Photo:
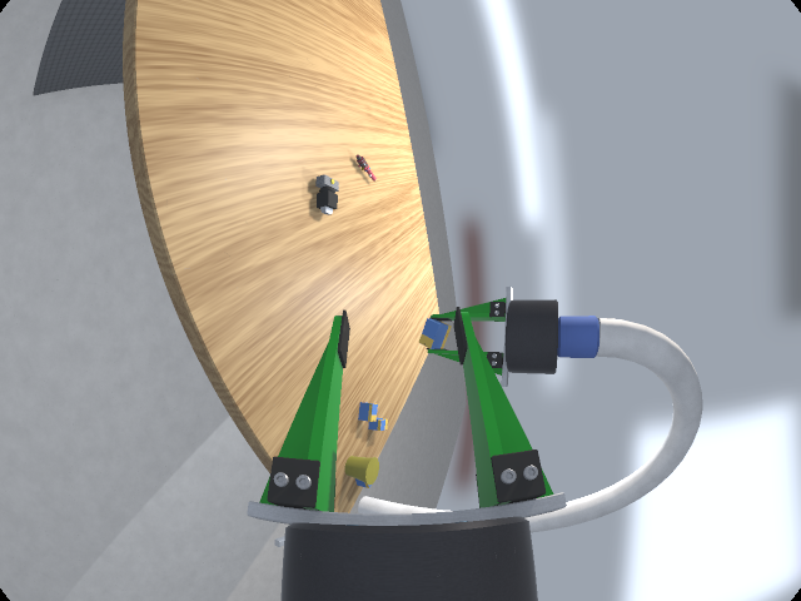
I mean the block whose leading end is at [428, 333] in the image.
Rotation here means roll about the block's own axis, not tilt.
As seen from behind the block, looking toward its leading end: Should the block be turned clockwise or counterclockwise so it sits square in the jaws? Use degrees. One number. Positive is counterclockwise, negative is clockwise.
-23
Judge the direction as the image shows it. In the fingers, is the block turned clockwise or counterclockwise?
Clockwise
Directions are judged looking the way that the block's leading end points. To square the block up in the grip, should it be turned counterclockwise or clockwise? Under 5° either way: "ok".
Clockwise
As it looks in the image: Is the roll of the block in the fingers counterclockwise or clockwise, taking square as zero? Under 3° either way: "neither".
Clockwise
